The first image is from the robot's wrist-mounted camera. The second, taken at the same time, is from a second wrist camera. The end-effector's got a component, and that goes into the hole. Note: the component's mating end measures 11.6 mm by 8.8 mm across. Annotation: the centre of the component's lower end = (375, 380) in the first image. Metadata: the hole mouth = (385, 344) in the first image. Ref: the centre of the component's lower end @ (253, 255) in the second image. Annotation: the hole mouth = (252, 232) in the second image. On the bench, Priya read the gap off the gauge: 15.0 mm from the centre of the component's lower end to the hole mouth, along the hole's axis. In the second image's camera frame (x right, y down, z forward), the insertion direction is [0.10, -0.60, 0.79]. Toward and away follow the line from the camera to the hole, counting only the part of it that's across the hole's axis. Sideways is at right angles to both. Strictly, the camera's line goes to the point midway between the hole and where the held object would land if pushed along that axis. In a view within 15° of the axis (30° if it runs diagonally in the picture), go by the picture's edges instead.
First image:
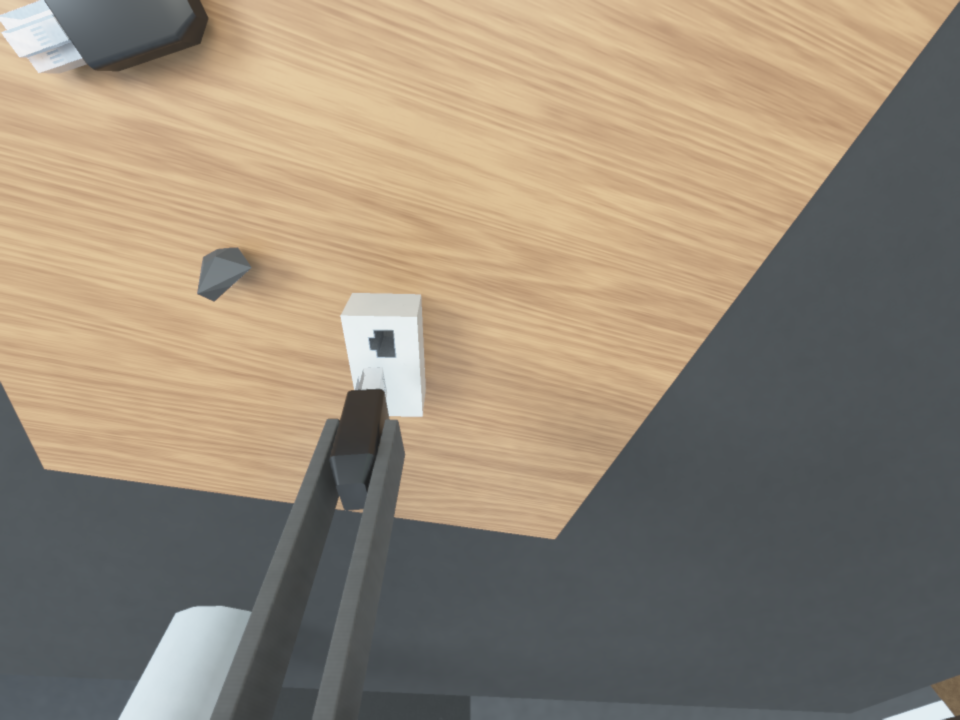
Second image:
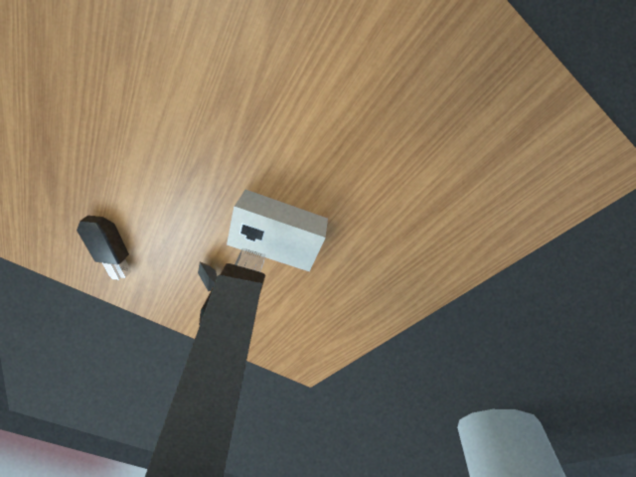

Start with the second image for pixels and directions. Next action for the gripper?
Swing the component's rear end 3.6° to the far side, pivoting on its tip. Roll it 2.1° clockwise, as seen from its rear end. Move the component 5.4 mm left and 0.7 mm to the near side. Then guide it straight in.
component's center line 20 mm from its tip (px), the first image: (368, 421)
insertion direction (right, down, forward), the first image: [-0.04, -0.58, 0.81]
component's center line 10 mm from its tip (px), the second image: (247, 269)
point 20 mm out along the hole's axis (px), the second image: (240, 257)
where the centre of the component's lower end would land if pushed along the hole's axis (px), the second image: (261, 237)
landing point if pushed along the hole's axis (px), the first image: (382, 355)
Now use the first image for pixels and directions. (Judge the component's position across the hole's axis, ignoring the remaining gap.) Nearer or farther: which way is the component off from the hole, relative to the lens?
Farther
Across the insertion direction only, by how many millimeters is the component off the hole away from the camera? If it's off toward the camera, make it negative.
+5.4 mm
